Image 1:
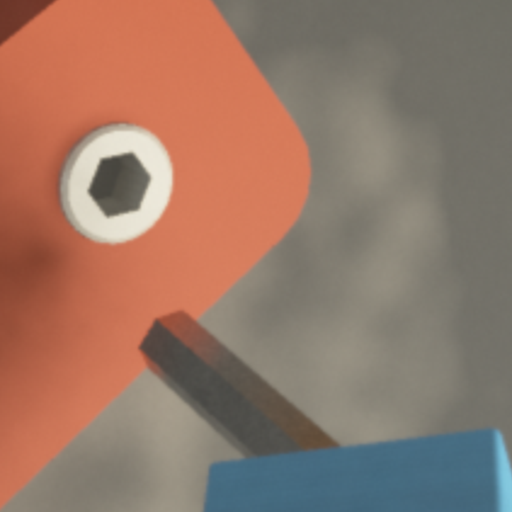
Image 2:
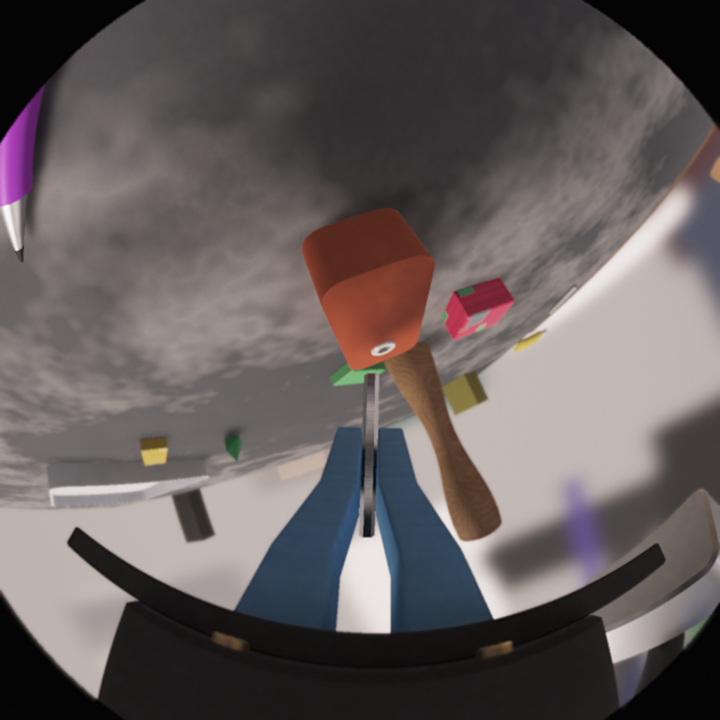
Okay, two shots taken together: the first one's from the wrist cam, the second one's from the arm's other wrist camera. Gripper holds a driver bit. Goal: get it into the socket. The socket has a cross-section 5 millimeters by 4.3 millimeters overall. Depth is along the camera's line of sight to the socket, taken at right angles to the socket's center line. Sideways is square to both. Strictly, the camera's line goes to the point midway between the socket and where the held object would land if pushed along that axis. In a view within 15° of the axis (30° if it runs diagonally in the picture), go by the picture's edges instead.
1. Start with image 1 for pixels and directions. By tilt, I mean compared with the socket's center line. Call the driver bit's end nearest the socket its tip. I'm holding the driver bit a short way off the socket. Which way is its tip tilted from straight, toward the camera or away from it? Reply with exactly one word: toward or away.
toward
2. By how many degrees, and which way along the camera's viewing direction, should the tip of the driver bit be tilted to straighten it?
21° away from the camera
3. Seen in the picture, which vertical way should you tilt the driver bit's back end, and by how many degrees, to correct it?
Up, 9°
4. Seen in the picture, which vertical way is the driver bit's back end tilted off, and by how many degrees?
Down, 9°
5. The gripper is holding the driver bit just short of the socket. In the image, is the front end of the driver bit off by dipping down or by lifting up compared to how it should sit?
up
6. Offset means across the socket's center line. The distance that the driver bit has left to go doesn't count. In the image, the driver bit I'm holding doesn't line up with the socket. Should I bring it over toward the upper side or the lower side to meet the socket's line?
upper
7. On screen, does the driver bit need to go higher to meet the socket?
Yes
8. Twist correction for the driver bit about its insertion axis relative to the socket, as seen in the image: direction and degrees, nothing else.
counterclockwise 4°
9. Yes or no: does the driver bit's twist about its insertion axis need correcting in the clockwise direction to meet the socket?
No
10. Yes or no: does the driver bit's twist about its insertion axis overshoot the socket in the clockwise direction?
Yes
